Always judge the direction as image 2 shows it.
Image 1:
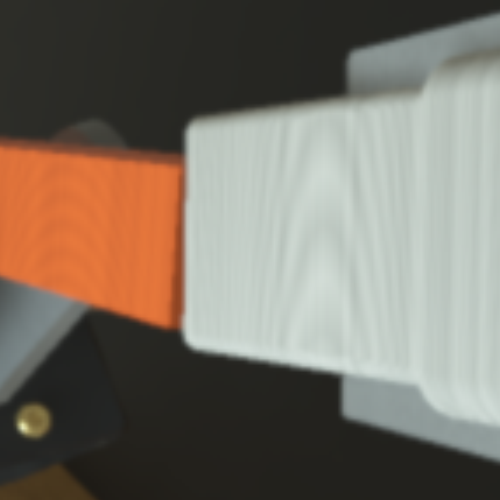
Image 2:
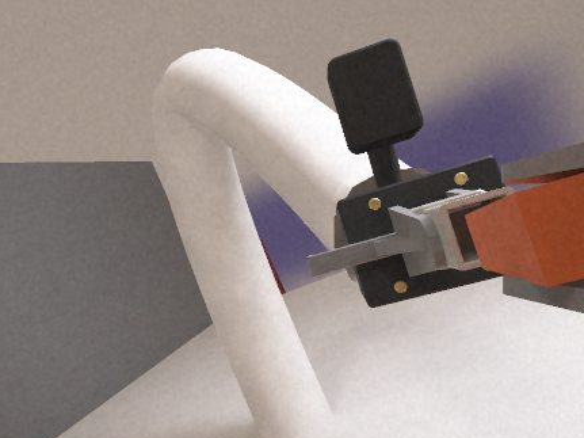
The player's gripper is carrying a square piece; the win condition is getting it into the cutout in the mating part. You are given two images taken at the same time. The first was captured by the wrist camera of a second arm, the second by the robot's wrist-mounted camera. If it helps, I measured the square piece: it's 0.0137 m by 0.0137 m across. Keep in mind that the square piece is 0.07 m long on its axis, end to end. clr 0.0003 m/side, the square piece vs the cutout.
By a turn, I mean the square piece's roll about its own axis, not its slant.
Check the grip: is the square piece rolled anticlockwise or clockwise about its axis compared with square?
Anticlockwise
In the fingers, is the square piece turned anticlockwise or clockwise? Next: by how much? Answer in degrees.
Anticlockwise, 16.3°
